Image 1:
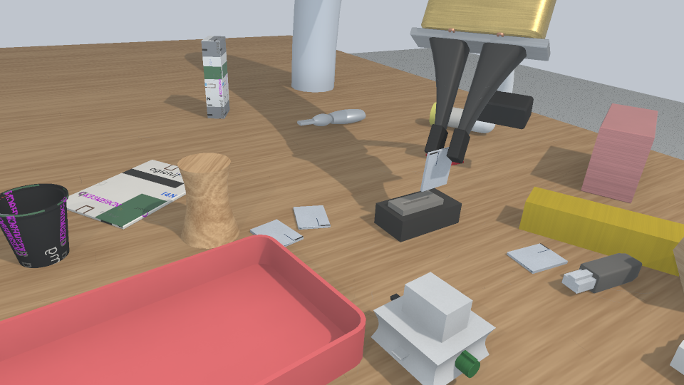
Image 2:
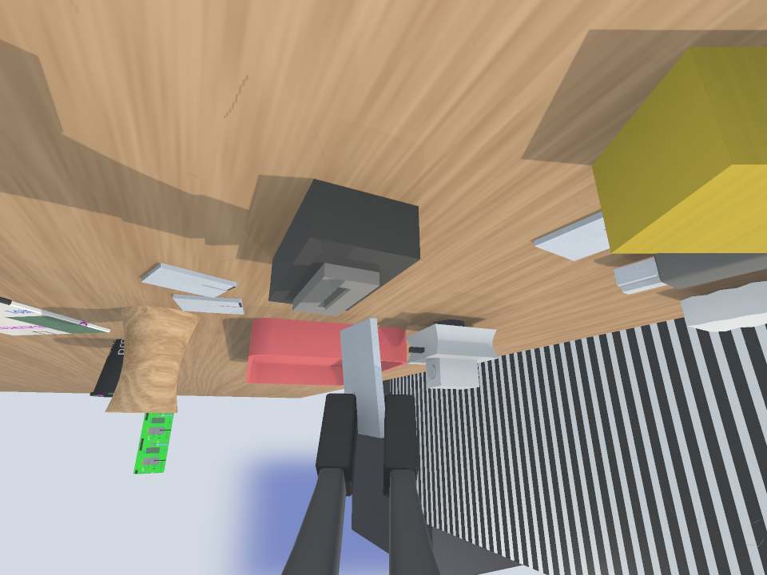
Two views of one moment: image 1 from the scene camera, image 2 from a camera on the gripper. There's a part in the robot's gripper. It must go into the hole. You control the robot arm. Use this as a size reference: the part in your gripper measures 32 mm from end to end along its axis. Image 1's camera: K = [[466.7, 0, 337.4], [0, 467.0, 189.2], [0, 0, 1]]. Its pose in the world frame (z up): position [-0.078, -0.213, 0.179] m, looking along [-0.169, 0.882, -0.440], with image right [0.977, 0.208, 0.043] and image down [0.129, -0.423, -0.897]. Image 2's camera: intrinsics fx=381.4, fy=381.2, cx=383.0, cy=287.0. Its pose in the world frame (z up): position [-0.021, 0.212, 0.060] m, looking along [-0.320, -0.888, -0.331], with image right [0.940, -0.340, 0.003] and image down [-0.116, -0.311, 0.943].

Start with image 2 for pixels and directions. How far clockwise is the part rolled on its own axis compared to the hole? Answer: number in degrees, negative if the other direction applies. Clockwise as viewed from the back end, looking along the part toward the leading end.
0.7
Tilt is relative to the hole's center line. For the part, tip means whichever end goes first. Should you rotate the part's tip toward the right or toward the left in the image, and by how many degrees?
Toward the right, 6.0°
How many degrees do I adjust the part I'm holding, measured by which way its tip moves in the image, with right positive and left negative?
6.0°
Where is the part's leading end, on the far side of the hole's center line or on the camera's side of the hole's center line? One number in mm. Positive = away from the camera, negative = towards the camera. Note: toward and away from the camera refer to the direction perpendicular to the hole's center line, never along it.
-8.3
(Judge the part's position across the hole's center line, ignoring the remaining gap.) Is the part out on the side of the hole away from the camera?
No
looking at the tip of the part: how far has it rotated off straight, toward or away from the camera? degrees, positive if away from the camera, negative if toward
-5.5°
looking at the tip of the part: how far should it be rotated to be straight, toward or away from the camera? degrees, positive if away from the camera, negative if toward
+5.5°
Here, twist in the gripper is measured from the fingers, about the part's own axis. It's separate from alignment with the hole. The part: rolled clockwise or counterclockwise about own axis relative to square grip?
clockwise
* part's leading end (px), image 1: (433, 187)
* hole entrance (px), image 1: (416, 200)
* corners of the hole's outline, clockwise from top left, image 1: (402, 202), (427, 195), (429, 197), (404, 204)
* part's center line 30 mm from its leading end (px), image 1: (441, 151)
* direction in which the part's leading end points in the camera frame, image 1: [-0.07, 0.83, 0.56]
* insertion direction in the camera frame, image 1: [-0.04, 0.90, 0.44]
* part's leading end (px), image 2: (356, 324)
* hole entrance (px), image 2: (331, 299)
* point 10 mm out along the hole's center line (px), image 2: (330, 328)
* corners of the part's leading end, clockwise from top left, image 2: (340, 330), (369, 317), (376, 317), (345, 330)
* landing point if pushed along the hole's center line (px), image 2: (357, 292)
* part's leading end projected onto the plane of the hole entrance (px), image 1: (431, 199)
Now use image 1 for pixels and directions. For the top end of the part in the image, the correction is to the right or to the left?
left
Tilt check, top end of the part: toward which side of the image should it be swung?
Left
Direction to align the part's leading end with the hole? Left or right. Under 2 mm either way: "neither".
left
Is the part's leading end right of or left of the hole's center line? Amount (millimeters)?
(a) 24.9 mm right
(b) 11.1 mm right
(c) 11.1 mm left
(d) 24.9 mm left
b
